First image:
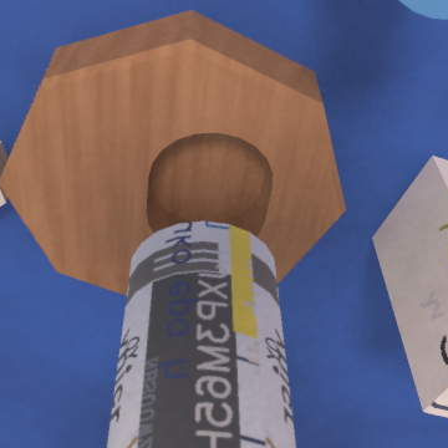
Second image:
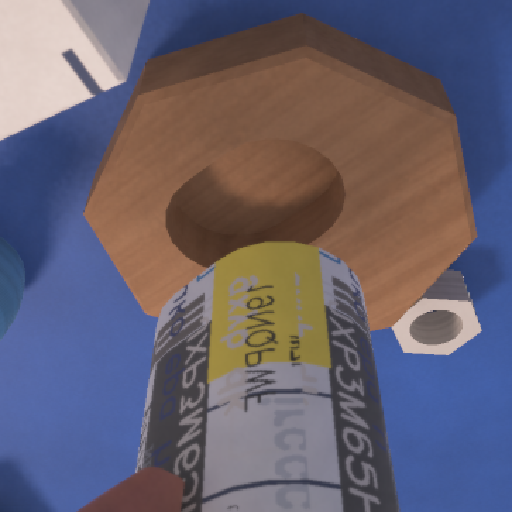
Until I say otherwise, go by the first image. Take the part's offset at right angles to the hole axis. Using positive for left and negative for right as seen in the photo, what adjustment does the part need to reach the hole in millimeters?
-1.1 mm
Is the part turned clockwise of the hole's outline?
No.
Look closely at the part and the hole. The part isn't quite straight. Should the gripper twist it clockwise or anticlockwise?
clockwise
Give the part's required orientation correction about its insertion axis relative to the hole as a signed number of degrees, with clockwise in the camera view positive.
5°
